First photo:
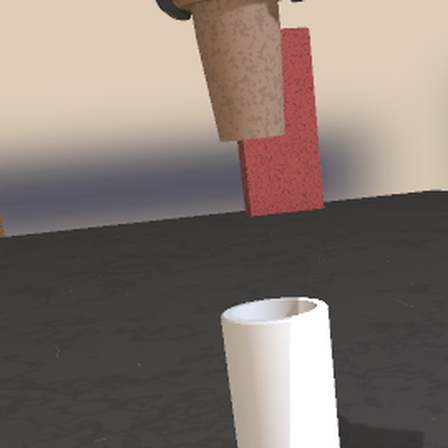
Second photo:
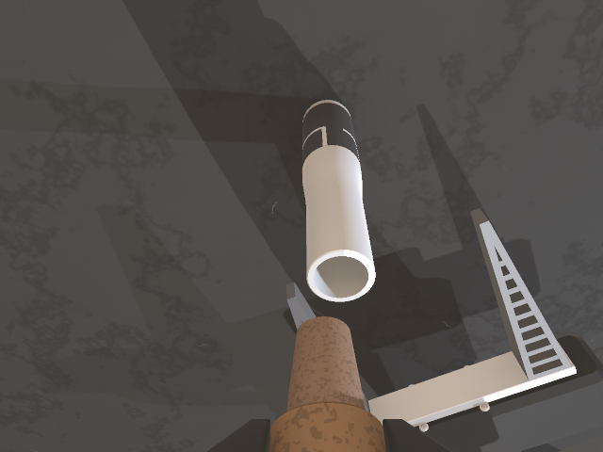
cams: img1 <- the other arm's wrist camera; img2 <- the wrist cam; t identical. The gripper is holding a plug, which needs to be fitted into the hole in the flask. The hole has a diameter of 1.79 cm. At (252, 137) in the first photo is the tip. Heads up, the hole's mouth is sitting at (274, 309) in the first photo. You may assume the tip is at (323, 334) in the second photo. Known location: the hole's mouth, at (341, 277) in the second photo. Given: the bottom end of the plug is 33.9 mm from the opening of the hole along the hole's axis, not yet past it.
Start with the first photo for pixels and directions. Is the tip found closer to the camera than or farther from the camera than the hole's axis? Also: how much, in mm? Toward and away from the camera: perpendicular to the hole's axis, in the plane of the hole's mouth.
farther, 12.8 mm
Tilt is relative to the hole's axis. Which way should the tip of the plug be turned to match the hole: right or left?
Left
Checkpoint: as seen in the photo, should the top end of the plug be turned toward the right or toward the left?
right
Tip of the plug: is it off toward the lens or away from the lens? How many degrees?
Away from the lens, 2°
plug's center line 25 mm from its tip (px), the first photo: (234, 5)
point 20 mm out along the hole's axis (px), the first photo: (263, 211)
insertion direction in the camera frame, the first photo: [0.08, 0.94, 0.33]
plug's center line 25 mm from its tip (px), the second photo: (326, 428)
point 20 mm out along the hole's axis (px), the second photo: (345, 323)
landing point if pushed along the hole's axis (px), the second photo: (320, 251)
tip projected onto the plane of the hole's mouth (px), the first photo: (269, 297)
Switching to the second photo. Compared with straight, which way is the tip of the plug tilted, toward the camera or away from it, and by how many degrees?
Toward the camera, 3°
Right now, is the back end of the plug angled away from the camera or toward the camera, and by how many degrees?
Away from the camera, 3 degrees
